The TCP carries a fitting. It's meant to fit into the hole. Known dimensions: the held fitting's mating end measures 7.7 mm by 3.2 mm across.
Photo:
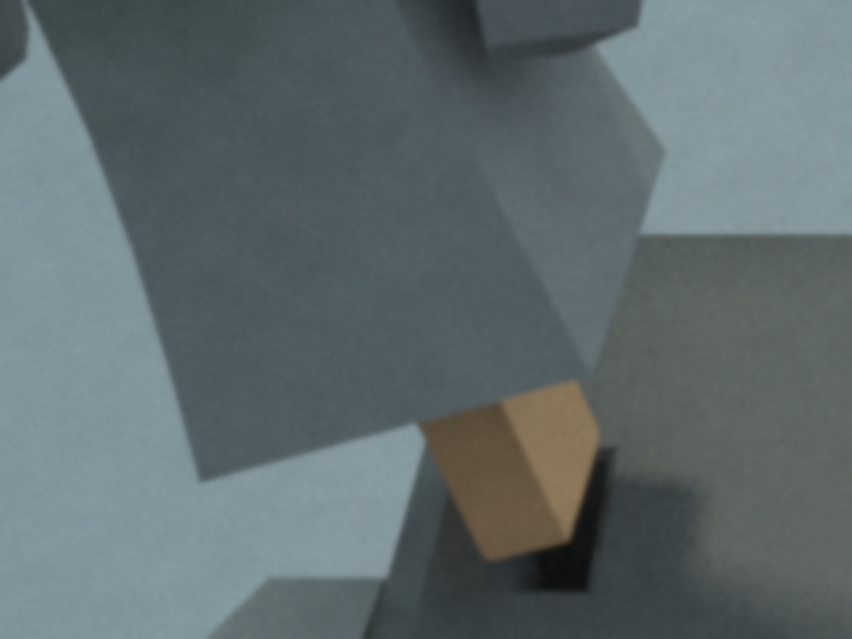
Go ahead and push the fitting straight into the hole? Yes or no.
No. Swing the fitting's tail end 15° to the right and 11° nearer to the camera, pivoting on its tip. Then push it straight in.
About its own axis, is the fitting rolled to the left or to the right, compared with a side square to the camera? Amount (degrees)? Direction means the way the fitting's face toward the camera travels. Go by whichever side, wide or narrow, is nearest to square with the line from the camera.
Left, 22°
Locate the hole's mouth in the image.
(551, 516)
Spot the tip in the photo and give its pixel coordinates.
(546, 498)
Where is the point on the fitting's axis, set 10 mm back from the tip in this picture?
(430, 254)
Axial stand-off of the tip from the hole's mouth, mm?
1.0 mm
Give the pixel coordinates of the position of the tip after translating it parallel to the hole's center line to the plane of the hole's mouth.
(550, 519)
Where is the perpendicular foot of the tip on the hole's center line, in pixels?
(548, 495)
